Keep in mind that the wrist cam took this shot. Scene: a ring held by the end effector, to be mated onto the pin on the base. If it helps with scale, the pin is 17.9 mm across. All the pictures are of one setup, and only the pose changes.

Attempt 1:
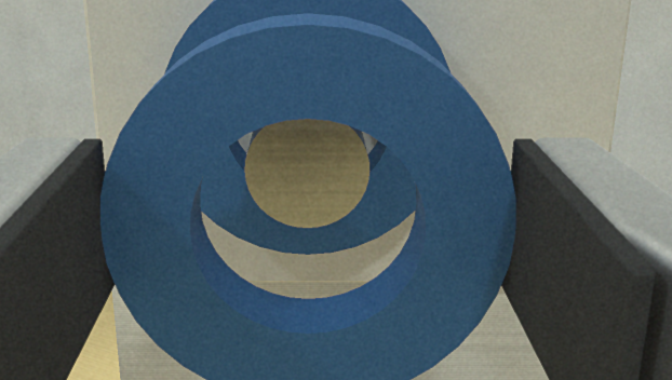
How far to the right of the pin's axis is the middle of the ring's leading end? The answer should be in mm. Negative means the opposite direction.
+0.2
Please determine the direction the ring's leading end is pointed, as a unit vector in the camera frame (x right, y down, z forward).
[0.01, -0.31, 0.95]

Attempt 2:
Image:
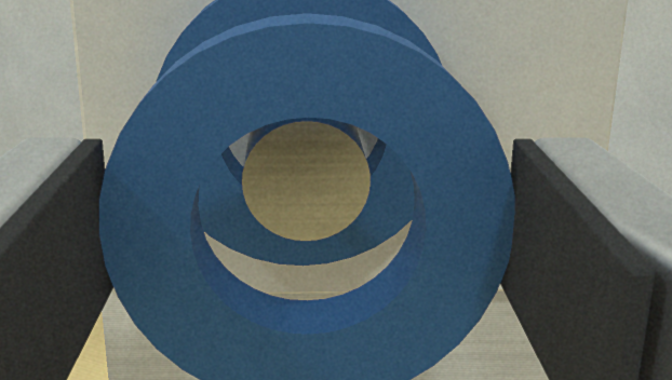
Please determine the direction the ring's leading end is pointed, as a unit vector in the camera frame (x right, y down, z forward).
[-0.03, -0.29, 0.96]

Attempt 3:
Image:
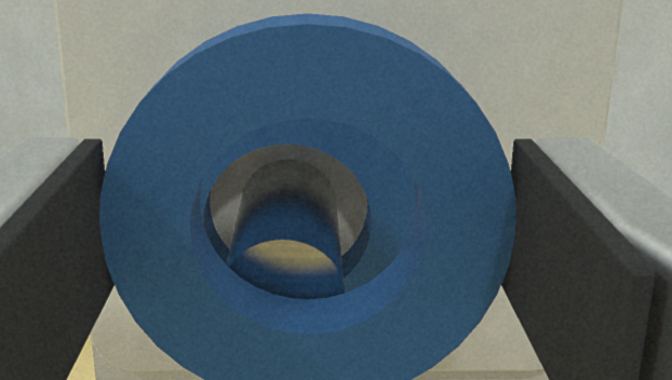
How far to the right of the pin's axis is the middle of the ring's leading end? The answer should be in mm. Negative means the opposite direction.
+3.0
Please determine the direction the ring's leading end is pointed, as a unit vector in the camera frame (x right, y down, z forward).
[0.00, -0.30, 0.95]

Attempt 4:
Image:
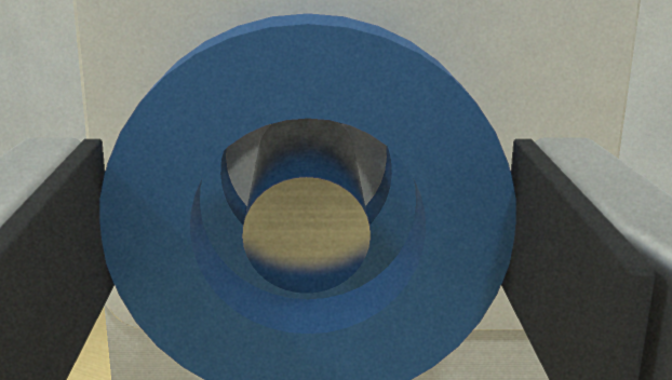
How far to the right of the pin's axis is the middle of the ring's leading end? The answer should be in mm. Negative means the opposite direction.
+0.2
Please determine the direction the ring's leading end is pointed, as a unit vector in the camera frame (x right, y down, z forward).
[0.00, -0.30, 0.95]

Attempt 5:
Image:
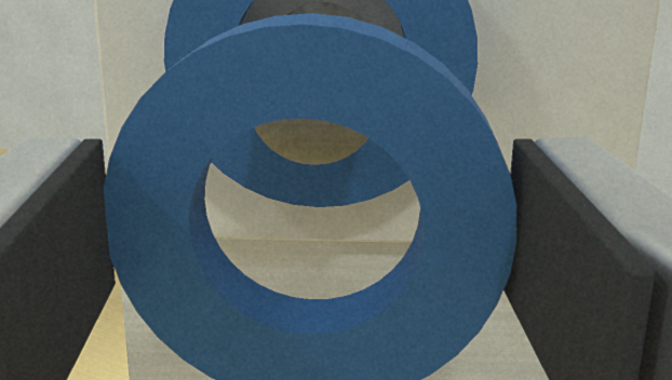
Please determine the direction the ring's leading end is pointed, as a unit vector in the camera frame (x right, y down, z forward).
[0.10, -0.30, 0.95]

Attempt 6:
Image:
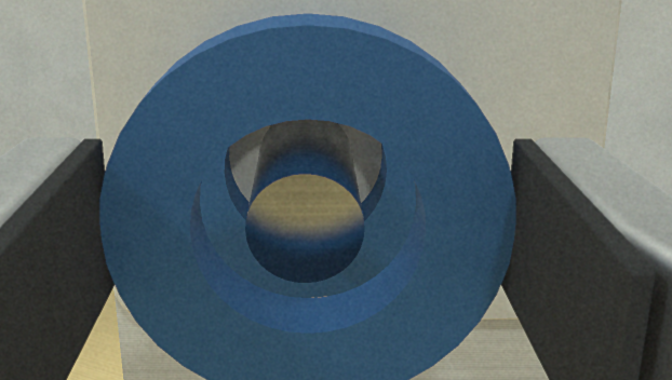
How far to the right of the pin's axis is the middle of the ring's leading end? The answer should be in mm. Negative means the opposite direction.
+0.4
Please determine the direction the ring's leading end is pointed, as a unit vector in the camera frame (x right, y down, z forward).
[0.00, -0.32, 0.95]

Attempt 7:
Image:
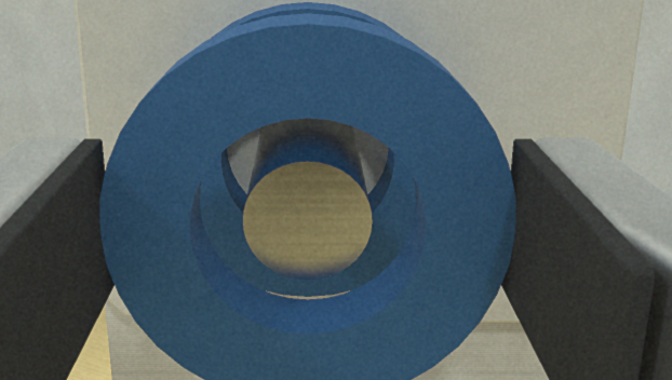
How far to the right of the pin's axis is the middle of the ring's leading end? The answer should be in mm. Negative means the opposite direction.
+0.1
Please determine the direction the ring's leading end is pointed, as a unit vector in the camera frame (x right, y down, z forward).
[0.00, -0.30, 0.95]

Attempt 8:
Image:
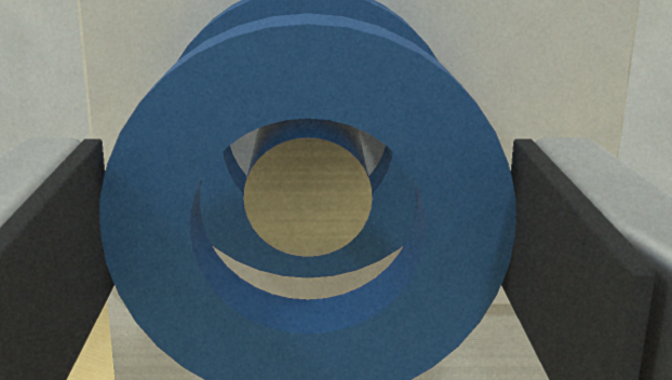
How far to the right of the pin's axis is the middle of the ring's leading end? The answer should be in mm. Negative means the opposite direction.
0.0
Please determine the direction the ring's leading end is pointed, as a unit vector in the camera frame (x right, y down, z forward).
[0.00, -0.30, 0.95]
